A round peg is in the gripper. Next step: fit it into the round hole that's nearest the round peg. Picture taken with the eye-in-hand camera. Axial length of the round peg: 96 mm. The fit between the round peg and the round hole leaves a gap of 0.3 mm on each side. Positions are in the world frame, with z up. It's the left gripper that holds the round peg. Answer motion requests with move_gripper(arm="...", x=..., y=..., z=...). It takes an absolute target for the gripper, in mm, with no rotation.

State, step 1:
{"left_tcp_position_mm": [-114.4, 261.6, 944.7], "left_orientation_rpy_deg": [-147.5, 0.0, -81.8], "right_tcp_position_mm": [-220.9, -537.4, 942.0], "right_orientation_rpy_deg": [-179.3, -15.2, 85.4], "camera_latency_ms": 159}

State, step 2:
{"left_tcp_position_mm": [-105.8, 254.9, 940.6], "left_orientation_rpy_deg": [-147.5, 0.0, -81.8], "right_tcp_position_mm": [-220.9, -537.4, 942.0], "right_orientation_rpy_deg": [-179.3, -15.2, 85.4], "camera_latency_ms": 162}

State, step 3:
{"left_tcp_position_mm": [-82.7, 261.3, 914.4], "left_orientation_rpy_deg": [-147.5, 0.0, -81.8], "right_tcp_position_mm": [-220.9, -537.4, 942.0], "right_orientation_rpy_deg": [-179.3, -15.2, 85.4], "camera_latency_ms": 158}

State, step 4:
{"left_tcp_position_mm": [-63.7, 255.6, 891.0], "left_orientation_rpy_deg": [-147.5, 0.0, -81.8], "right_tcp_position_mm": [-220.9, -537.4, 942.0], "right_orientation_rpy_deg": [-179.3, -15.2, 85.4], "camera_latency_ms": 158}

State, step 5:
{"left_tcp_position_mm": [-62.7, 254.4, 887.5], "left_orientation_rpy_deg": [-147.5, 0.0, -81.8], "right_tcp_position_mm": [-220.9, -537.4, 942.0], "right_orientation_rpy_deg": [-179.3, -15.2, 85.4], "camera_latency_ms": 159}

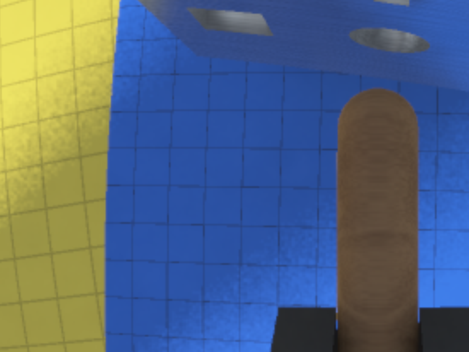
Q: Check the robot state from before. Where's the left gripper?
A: [-62.7, 254.4, 887.5]

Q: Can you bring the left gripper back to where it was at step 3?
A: move_gripper(arm="left", x=-82.7, y=261.3, z=914.4)

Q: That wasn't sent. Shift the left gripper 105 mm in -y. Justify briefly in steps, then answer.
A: Now at [-62.7, 254.4, 887.5]
Move by [0.0, -105.0, 0.0]
x: -62.7 + 0.0 = -62.7
y: 254.4 - 105.0 = 149.4
z: 887.5 + 0.0 = 887.5
Final answer: move_gripper(arm="left", x=-62.7, y=149.4, z=887.5)
